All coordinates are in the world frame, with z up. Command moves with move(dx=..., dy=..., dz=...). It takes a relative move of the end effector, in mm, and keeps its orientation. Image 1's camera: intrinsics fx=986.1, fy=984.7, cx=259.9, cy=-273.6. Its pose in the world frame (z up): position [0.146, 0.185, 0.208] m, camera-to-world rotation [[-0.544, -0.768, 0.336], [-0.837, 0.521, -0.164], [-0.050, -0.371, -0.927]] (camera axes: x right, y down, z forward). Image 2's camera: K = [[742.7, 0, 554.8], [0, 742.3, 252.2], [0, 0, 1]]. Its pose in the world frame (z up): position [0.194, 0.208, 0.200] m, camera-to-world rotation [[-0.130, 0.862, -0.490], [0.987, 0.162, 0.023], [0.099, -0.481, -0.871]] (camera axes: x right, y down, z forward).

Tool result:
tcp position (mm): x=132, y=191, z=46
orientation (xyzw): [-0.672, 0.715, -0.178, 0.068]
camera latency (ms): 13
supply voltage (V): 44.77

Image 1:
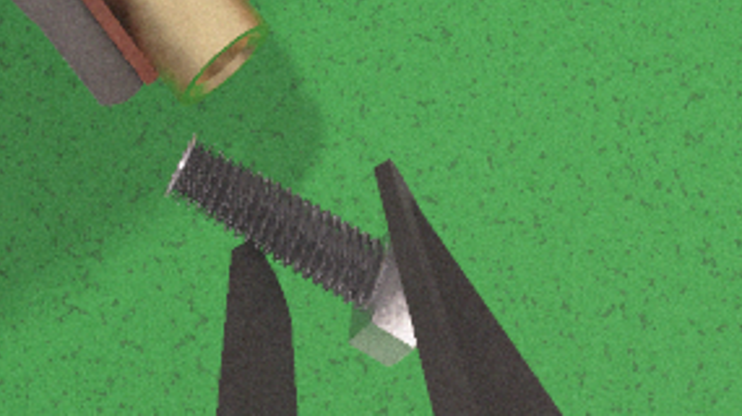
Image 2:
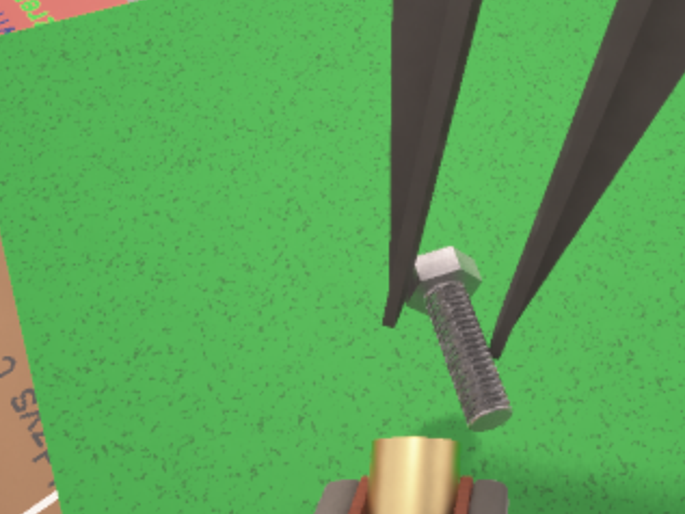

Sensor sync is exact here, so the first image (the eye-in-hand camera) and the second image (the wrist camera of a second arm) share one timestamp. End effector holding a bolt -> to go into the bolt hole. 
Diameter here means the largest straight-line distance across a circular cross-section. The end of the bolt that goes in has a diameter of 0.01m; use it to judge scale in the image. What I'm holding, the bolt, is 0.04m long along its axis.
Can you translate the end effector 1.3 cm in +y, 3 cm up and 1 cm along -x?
move(dx=-10, dy=13, dz=30)

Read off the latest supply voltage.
44.77 V
